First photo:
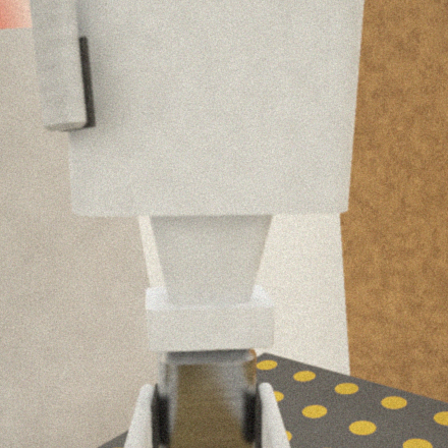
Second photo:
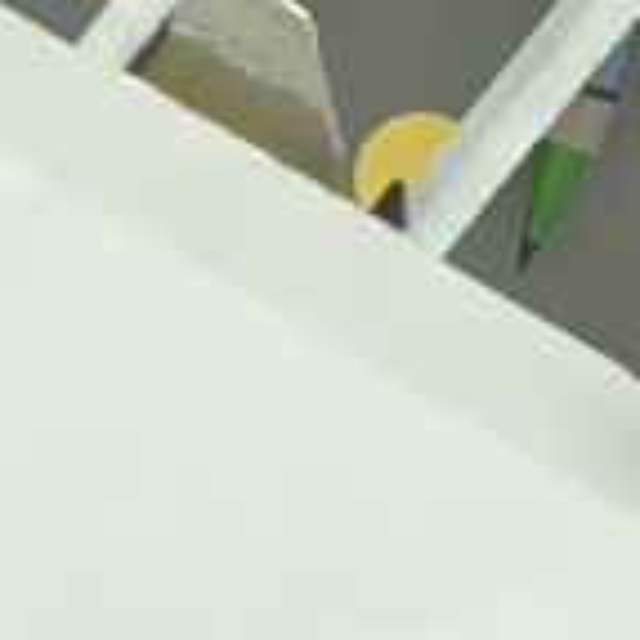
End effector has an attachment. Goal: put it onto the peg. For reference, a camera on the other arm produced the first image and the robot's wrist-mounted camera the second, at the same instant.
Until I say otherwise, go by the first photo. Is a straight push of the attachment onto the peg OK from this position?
Yes. It's lined up and straight, so slide it straight on.
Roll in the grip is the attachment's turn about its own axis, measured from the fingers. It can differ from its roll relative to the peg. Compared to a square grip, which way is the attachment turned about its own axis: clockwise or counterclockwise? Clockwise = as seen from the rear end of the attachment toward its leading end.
Clockwise
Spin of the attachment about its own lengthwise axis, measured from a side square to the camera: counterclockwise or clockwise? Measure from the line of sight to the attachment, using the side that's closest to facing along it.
Counterclockwise
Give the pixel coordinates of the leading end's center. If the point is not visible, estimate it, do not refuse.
[207, 337]
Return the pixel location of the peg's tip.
[206, 345]
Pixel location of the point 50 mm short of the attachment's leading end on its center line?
[210, 114]
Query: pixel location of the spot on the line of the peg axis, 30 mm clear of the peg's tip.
[207, 218]
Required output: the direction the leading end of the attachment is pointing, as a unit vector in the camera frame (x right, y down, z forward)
[-0.01, 0.95, 0.31]
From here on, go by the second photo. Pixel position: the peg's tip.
[216, 244]
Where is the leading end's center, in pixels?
[211, 251]
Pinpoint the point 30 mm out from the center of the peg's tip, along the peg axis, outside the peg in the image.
[215, 339]
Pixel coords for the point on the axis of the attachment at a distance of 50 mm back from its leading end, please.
[203, 430]
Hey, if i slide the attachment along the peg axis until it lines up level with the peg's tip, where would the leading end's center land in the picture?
[211, 246]
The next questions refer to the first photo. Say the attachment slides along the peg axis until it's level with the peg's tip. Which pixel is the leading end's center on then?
[207, 344]
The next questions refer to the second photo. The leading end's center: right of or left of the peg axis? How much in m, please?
Left, 0.0004 m
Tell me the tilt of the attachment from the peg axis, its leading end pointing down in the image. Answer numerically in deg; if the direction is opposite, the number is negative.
0
